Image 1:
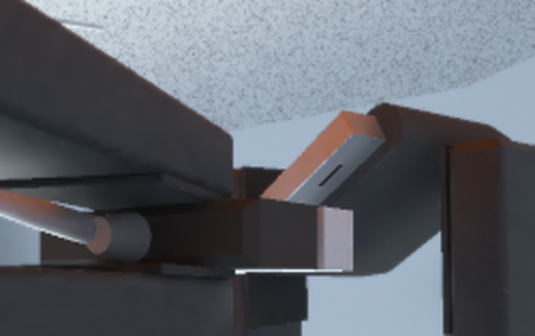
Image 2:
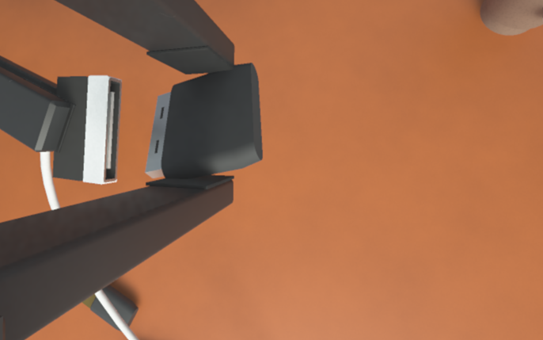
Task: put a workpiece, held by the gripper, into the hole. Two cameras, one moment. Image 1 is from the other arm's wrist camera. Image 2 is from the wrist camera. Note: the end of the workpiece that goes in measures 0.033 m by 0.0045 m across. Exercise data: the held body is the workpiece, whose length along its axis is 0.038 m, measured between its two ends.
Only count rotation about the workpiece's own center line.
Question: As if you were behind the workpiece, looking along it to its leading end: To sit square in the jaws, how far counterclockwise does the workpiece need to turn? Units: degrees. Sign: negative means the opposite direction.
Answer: 31
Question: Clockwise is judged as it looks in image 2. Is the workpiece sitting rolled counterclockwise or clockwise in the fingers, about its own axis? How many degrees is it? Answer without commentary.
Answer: Clockwise, 31 deg
